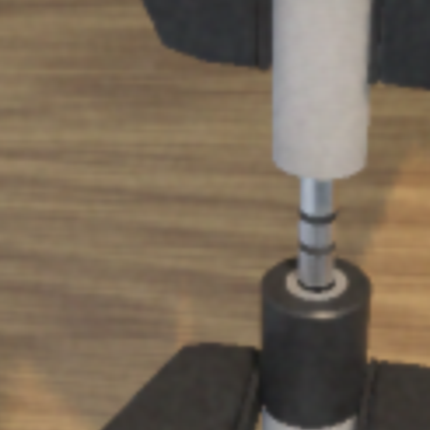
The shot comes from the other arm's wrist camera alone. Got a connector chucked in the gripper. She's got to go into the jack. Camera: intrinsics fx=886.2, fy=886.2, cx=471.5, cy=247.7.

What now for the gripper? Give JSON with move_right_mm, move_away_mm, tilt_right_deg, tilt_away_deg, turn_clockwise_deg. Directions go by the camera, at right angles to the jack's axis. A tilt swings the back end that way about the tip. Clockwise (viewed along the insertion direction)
{"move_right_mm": 0.0, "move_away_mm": 0.1, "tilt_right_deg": 0, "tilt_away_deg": 0, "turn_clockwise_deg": 0}
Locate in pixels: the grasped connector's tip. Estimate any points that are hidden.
[316, 281]
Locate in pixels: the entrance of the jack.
[316, 282]
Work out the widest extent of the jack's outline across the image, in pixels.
39 px
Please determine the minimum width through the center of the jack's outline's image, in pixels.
22 px
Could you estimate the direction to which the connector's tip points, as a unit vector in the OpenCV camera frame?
[-0.12, 0.84, 0.52]
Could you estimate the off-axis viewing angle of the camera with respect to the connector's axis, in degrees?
55.6°
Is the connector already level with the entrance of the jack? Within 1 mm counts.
Yes
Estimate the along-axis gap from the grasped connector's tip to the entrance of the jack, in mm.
0.1 mm
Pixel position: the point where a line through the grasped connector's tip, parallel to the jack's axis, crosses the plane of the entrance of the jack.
[316, 282]
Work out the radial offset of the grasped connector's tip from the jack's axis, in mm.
0.1 mm
